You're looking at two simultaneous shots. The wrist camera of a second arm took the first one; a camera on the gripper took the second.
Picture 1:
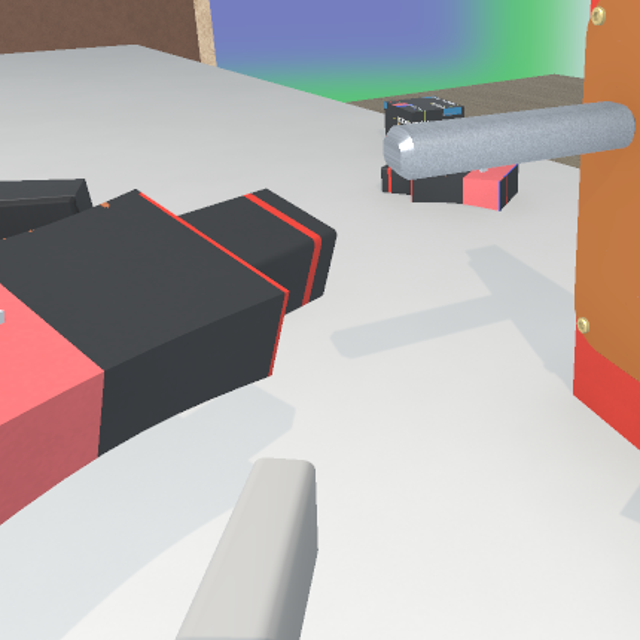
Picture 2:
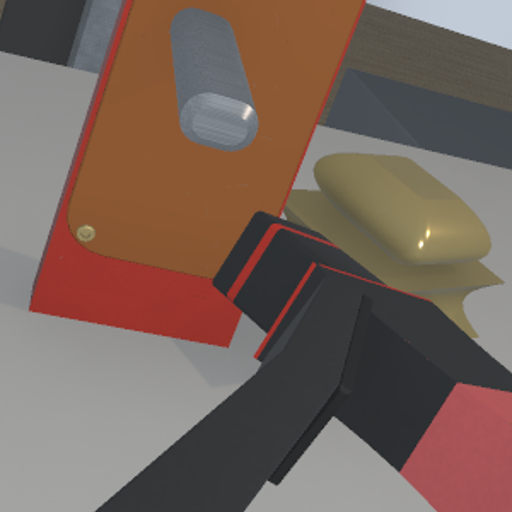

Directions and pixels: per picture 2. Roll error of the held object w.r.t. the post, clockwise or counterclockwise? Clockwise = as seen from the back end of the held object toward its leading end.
clockwise
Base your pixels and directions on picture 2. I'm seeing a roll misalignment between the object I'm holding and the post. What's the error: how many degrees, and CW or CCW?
17° CW
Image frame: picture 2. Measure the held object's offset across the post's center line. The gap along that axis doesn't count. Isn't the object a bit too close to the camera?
No
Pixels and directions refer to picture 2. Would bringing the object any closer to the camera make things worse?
No
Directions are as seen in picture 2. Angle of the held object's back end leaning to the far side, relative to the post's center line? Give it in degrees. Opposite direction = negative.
15
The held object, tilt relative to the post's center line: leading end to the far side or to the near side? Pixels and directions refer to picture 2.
near side
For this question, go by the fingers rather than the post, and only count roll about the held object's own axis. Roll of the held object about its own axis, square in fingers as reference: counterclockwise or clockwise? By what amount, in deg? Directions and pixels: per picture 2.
counterclockwise, 3°
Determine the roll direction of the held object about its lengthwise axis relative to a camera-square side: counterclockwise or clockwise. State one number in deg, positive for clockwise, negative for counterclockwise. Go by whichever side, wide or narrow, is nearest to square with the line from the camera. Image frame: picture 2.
-14
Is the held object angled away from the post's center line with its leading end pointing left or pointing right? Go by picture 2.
left
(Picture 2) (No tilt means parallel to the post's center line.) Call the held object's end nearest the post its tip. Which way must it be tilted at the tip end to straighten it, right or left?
right
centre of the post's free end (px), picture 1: (391, 153)
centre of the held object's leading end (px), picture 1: (294, 241)
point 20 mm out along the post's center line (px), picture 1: (290, 167)
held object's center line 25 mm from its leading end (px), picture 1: (176, 289)
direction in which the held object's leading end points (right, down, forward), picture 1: [0.53, -0.25, 0.81]
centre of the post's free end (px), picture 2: (220, 127)
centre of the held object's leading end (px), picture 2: (267, 257)
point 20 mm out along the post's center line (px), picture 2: (230, 176)
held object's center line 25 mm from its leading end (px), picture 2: (370, 342)
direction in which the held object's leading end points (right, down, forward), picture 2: [-0.72, -0.48, 0.50]
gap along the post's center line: 22.9 mm
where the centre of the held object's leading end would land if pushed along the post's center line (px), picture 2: (253, 194)
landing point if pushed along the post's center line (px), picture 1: (413, 220)
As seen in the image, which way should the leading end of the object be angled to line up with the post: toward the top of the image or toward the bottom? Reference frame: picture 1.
bottom
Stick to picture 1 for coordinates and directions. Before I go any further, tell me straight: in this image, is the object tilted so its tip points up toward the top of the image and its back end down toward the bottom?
Yes
